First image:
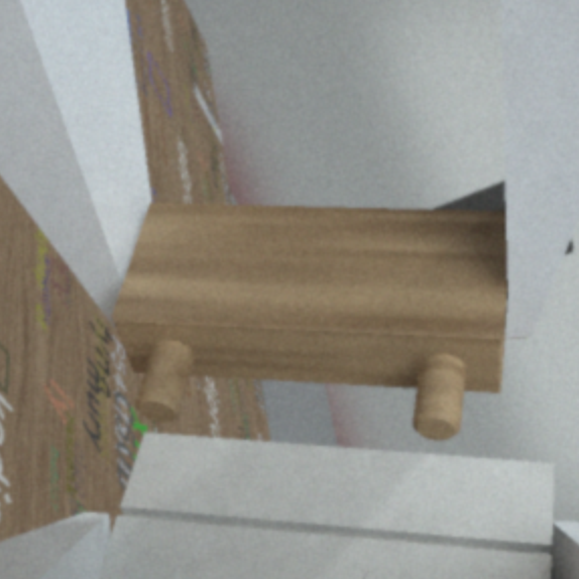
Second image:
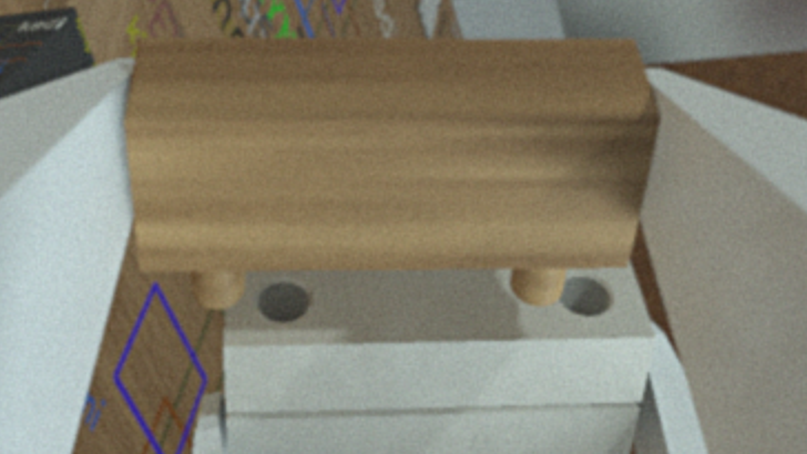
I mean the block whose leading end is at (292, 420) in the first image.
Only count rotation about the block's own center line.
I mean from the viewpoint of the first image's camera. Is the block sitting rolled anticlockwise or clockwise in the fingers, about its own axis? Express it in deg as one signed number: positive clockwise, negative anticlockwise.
3
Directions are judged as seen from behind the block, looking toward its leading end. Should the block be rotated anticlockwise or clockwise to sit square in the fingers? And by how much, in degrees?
3 deg clockwise
